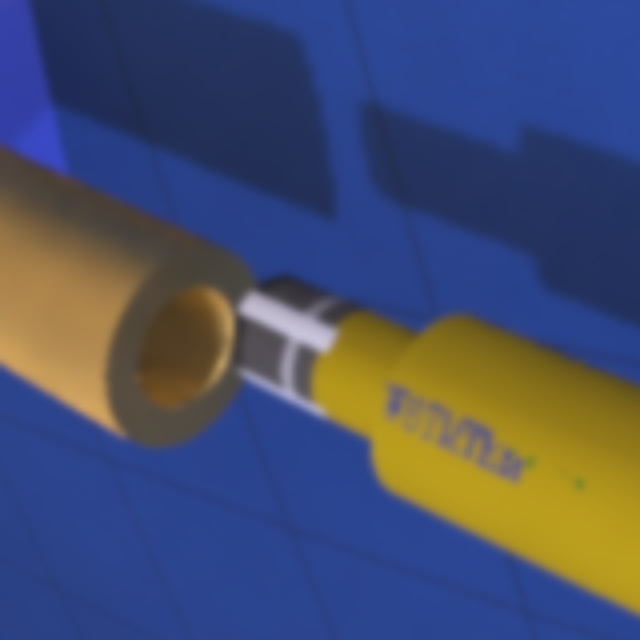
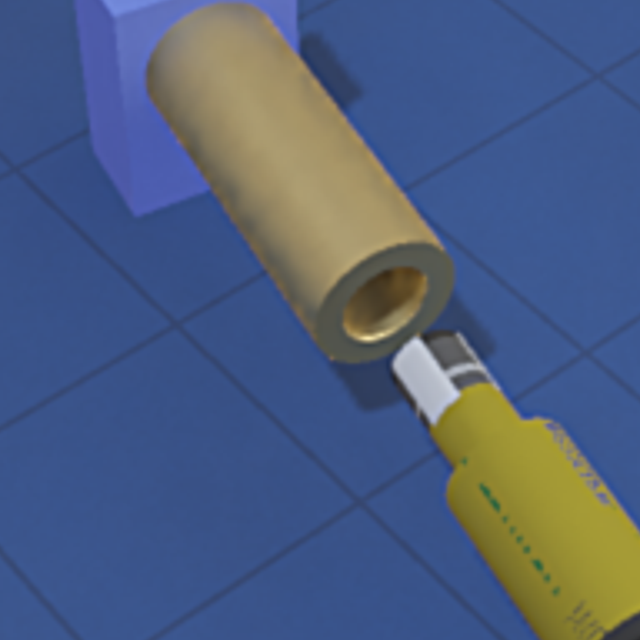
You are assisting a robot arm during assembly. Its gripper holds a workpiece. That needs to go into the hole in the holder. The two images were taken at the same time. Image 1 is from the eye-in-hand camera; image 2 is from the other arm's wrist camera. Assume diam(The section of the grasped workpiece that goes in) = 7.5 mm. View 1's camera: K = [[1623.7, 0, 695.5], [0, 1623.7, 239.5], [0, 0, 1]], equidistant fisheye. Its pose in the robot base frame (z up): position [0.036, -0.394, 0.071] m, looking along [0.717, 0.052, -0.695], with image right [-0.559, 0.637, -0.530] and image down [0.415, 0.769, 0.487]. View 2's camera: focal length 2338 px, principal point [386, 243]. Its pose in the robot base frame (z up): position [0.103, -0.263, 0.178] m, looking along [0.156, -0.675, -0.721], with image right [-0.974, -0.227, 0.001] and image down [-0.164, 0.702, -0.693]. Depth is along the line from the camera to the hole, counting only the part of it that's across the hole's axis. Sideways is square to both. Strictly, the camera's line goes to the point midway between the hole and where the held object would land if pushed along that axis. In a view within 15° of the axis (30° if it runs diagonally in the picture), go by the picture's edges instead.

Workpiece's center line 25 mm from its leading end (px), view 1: [568, 465]
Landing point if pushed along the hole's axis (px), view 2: [400, 323]
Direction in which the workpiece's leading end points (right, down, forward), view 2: [-0.47, -0.64, 0.61]
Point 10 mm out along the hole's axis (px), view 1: [289, 401]
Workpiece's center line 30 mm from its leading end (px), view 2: [595, 594]
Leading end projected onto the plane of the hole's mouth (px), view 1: [219, 302]
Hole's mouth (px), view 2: [385, 303]
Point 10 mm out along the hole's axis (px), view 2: [437, 375]
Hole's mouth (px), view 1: [186, 348]
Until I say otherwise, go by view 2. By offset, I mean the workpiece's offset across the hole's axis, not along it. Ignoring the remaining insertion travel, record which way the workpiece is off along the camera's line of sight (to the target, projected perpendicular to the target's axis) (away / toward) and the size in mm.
Away, 4.0 mm
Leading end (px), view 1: [268, 325]
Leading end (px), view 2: [425, 358]
